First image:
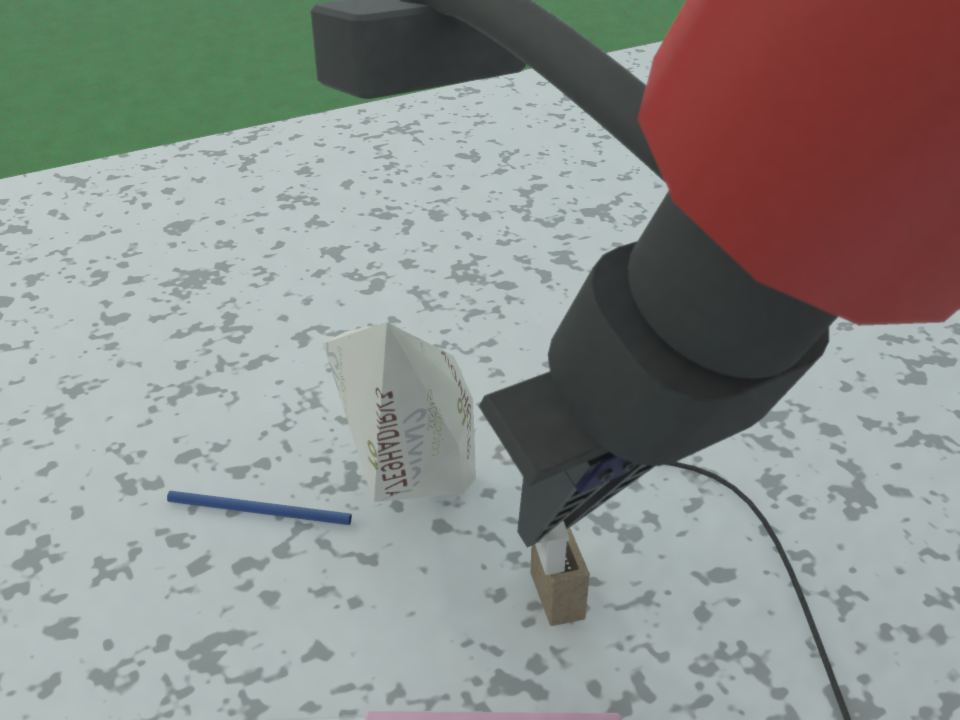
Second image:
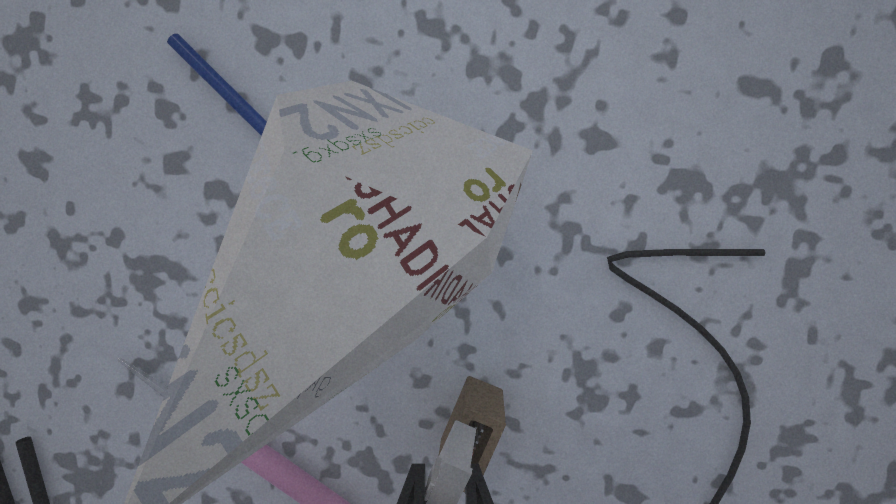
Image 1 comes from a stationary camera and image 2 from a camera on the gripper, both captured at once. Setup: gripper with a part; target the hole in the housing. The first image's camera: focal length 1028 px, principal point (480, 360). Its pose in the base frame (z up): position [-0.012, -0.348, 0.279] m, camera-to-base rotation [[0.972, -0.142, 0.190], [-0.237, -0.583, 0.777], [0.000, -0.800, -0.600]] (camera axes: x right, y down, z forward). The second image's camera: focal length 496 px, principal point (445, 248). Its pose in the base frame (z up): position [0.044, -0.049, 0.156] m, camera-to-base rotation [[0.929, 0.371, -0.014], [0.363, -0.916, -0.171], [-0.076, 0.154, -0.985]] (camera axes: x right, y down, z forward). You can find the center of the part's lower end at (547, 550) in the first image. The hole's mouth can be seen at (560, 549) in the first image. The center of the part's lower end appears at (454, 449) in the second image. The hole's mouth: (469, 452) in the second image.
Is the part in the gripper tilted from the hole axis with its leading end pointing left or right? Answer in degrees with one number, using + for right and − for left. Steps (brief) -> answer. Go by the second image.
Leading end at (454, 449)
10 mm back along its center line: (449, 473)
If it were straight, that would be at (451, 470)
The difference has a component of 2.7 px left
At about 3.73 px/mm, that's 2.7 / 3.73 = 0.7 mm
Its tail end leans asin(0.7 / 10) = 4° that way, so its leading end points right
So: 4
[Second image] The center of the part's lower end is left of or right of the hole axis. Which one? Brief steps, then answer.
Leading end at (454, 449), hole at (469, 452)
Gap along the axis ≈ 1.2 mm
Pushed straight in, it lands at (454, 447)
Its miss has a component of 15.9 px left
Scale that way ≈ 3.45 px/mm
Offset = 15.9 / 3.45 = 4.6 mm
So: left
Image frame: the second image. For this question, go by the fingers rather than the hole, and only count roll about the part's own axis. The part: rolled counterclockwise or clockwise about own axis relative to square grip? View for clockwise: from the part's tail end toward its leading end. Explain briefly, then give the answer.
Across its leading end, its midline runs from (443, 445) to (464, 454)
Square in the fingers, that would run from (442, 448) to (465, 451)
So it's rolled about 21° clockwise
So: clockwise
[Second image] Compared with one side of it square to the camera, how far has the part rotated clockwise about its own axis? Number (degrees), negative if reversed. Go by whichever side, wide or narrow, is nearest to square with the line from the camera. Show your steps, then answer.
Across its leading end, its midline runs from (443, 445) to (464, 454)
Square to the camera, that would run from (443, 447) to (465, 452)
So it's rolled about 11° clockwise
So: 11
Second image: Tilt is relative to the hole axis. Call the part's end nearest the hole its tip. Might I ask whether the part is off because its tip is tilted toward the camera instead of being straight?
Yes
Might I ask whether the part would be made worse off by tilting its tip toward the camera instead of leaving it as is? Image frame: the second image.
Yes
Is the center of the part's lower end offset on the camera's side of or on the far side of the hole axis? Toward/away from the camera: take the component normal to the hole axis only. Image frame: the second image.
camera's side
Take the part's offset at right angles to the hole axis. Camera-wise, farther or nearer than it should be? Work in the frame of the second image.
Nearer
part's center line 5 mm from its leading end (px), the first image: (547, 541)
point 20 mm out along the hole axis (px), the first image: (563, 506)
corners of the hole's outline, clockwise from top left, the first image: (541, 530), (561, 527), (579, 569), (558, 573)
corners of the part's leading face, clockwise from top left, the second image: (455, 419), (476, 428), (452, 479), (432, 470)
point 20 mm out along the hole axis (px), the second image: (467, 497)
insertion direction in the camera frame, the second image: [0.08, -0.15, 0.99]
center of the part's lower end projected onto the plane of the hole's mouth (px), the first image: (547, 553)
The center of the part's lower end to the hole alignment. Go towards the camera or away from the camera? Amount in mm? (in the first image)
away, 1.9 mm
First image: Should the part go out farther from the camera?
Yes
